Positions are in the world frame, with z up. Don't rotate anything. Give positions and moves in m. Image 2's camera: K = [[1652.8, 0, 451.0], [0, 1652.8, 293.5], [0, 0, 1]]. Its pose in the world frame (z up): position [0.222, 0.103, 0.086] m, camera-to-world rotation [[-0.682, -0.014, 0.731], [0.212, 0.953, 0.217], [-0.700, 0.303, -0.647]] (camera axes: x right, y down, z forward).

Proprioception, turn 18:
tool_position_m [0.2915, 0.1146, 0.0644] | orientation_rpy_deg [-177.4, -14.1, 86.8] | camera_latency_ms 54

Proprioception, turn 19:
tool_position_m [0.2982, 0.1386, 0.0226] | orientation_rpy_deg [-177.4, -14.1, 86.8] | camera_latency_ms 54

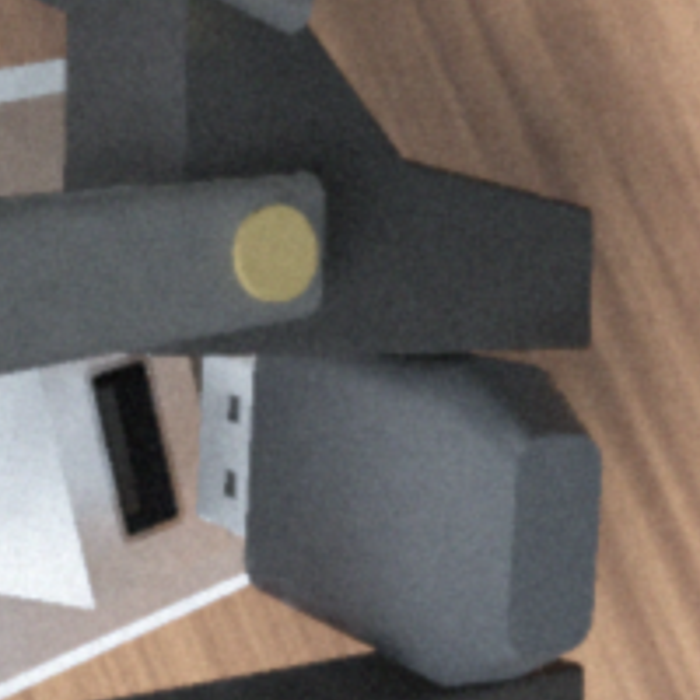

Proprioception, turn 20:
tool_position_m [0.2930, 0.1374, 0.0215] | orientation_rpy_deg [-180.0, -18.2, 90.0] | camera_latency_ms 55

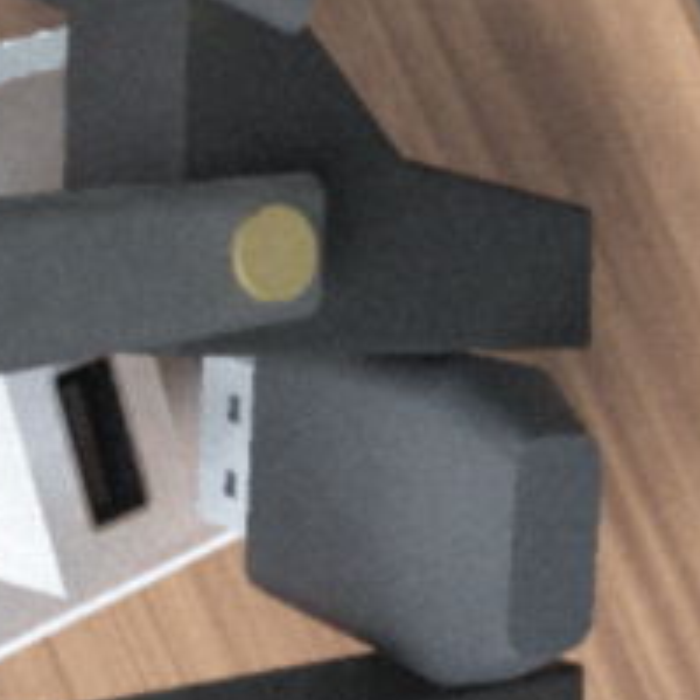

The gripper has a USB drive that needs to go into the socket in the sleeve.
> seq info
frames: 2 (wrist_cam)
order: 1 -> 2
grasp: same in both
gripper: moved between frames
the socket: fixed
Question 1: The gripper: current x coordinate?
0.2930 m
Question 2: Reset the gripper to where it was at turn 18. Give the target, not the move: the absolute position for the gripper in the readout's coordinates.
[0.2915, 0.1146, 0.0644]
